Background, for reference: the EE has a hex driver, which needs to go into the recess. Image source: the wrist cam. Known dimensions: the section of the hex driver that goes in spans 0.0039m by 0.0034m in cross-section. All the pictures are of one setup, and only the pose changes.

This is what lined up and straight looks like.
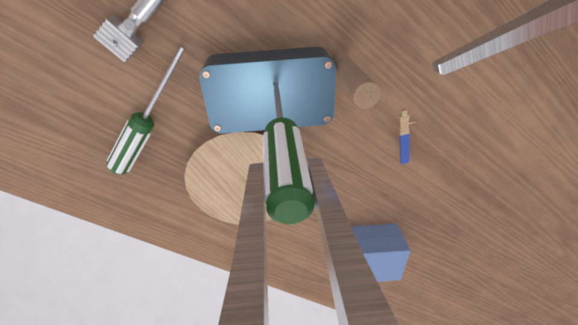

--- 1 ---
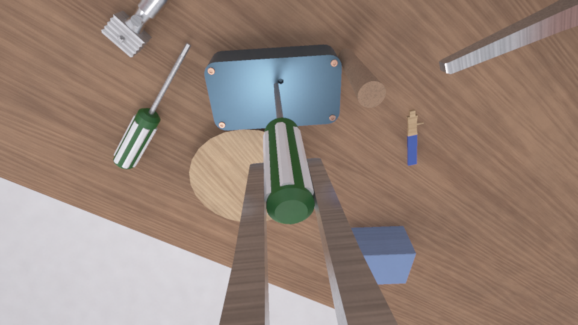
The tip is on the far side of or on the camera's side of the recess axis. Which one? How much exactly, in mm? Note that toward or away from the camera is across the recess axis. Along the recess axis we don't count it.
far side, 1.9 mm
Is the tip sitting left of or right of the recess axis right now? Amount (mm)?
left, 3.4 mm
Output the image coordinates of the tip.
[276, 85]
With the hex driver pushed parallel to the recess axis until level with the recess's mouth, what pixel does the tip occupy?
[276, 84]

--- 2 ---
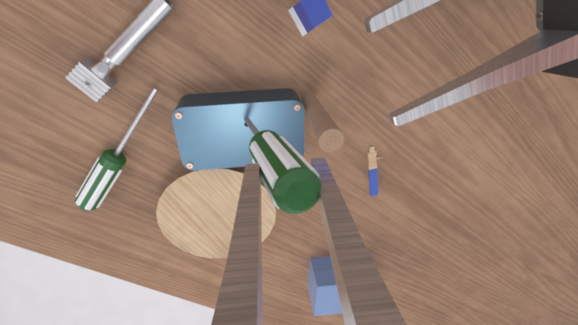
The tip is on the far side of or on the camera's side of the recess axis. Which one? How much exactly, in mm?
camera's side, 4.6 mm
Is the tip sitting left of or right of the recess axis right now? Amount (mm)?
left, 0.6 mm
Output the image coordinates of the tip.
[246, 118]
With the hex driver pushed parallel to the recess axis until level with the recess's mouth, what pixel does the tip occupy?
[246, 118]

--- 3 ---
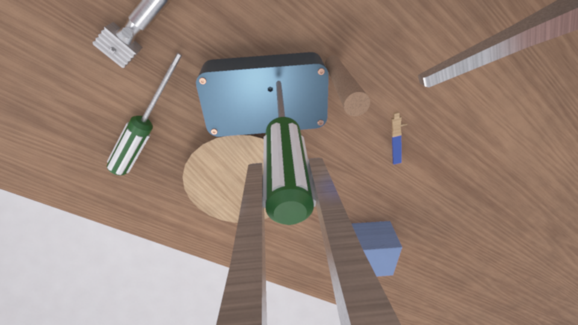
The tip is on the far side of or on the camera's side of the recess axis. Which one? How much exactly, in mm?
camera's side, 7.1 mm
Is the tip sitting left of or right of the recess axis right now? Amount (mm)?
right, 6.4 mm
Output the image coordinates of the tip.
[278, 82]
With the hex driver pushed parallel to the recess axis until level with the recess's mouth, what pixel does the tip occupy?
[278, 79]

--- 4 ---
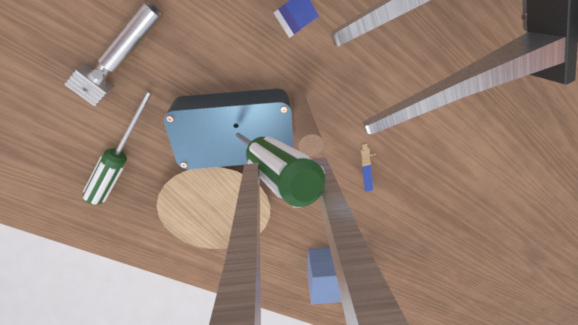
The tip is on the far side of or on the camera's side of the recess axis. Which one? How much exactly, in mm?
far side, 0.9 mm
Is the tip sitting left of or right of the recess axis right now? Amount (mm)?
right, 2.3 mm
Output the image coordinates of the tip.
[237, 135]
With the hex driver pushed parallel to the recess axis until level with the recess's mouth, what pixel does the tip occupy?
[238, 127]

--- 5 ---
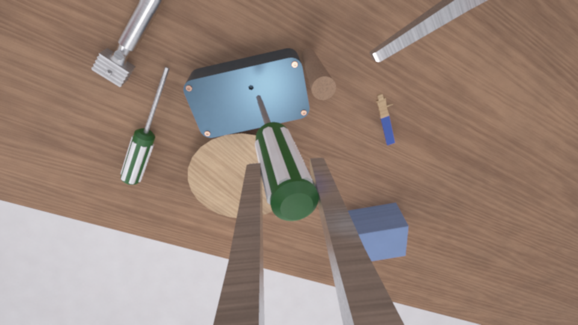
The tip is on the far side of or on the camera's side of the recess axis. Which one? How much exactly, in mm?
camera's side, 3.8 mm
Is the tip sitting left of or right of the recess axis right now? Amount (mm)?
right, 5.9 mm
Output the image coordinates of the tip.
[258, 97]
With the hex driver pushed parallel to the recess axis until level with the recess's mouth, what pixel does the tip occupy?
[258, 83]

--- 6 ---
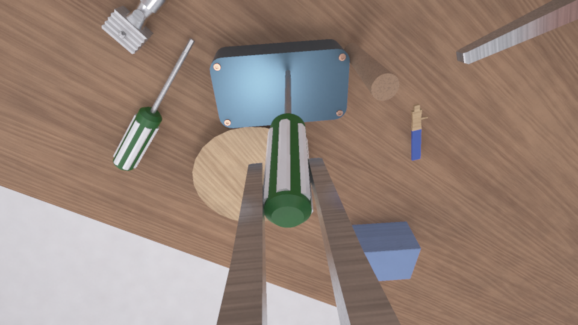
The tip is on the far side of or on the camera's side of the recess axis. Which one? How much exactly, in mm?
camera's side, 3.0 mm
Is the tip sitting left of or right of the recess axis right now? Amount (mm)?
right, 0.7 mm
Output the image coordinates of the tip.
[288, 72]
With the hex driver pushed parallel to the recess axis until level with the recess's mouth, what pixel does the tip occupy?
[288, 72]

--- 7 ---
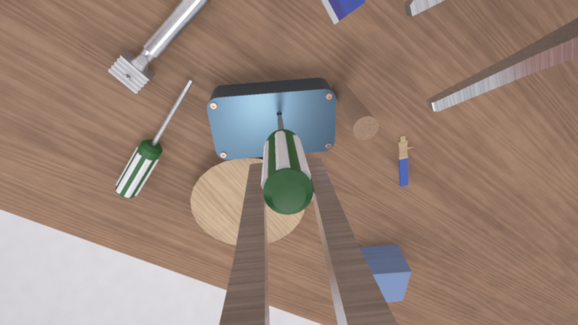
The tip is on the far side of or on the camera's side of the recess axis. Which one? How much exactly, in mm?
far side, 1.1 mm
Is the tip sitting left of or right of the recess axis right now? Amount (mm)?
0.0 mm
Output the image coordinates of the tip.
[279, 117]
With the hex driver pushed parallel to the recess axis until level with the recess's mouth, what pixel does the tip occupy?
[279, 114]
